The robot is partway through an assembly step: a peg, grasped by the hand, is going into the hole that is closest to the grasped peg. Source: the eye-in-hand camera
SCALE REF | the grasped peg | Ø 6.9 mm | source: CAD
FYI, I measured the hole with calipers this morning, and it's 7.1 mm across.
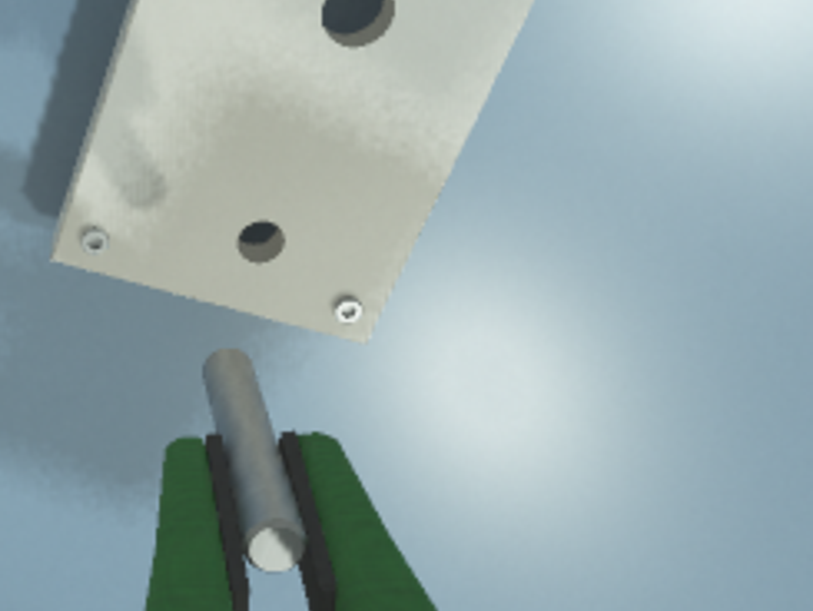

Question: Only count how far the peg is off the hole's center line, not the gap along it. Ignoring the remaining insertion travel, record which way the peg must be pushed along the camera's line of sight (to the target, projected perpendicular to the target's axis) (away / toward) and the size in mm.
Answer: Toward, 5 mm
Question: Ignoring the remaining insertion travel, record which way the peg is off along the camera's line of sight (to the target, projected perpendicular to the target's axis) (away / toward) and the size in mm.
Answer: Away, 5 mm
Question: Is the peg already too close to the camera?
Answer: No
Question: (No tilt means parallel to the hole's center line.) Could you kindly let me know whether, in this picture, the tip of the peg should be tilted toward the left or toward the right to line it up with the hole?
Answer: The tip should be tilted toward the right.
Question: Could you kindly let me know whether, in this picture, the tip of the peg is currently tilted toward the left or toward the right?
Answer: The tip is tilted toward the left.
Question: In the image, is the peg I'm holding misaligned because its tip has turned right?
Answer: No
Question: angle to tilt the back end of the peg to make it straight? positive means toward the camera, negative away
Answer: -4°
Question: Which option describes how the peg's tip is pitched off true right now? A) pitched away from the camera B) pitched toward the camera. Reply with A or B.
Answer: A
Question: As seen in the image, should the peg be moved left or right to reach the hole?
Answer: Right
